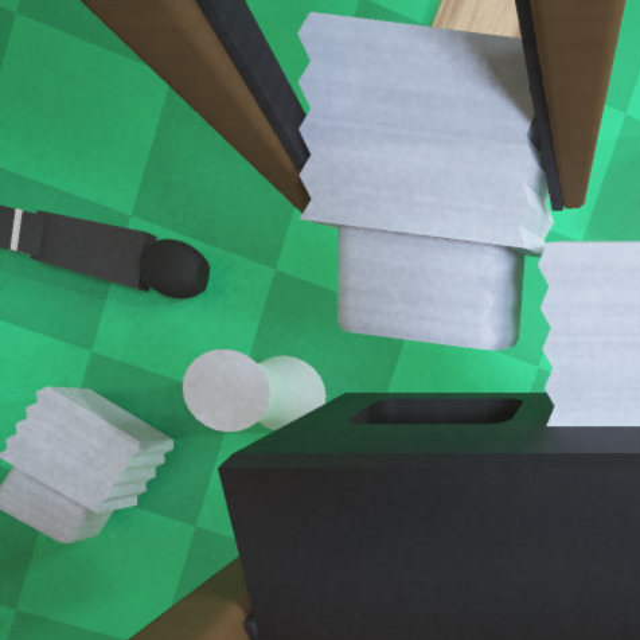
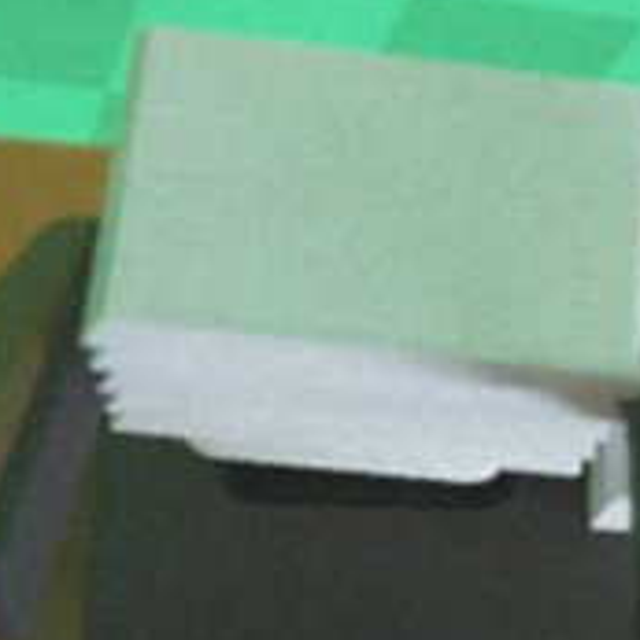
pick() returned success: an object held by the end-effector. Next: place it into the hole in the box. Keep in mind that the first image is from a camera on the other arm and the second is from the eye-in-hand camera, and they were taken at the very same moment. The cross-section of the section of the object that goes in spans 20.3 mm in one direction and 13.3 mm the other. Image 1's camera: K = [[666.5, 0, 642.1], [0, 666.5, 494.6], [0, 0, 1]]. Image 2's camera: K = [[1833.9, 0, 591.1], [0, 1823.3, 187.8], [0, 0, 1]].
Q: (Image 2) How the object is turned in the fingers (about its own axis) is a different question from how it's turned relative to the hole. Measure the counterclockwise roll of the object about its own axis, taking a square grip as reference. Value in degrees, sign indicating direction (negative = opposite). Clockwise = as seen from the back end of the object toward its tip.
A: -3

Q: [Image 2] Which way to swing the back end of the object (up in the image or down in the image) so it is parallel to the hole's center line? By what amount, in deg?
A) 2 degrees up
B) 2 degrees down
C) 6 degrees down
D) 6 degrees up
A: C

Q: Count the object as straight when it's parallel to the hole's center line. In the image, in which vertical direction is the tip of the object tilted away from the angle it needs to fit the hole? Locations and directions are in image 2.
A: Down

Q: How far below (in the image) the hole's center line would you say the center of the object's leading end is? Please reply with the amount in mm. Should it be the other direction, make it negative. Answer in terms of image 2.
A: -1

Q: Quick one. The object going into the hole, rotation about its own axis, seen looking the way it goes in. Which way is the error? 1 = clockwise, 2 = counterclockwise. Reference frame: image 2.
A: 1

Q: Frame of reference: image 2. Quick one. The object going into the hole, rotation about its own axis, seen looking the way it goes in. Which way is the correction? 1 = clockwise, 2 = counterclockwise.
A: 2

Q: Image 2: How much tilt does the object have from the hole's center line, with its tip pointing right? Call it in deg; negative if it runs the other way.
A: -7
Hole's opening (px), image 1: (439, 410)
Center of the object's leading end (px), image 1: (432, 338)
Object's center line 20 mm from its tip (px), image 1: (439, 169)
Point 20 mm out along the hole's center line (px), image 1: (421, 248)
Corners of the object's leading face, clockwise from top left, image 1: (334, 330), (379, 327), (518, 346), (493, 350)
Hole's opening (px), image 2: (367, 405)
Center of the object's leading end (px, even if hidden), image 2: (353, 367)
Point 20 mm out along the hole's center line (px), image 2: (341, 362)
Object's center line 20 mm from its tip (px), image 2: (373, 275)
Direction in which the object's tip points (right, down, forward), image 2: [-0.17, 0.33, 0.93]
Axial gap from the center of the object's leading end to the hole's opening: 9 mm
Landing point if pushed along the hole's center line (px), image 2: (364, 386)
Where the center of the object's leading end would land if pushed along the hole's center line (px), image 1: (440, 407)
